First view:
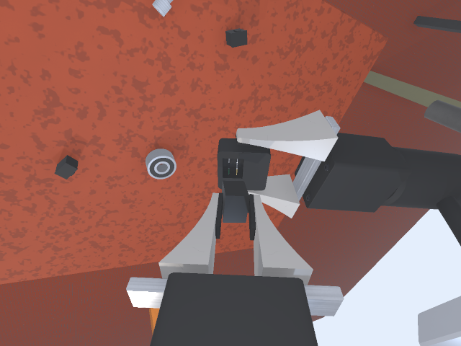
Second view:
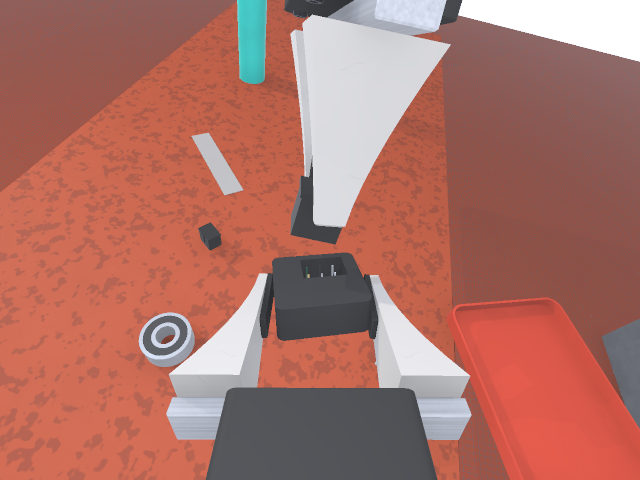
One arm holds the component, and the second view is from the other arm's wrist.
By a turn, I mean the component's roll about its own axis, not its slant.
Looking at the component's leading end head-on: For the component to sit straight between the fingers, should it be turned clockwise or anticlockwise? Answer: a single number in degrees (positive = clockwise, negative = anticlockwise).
+3.7
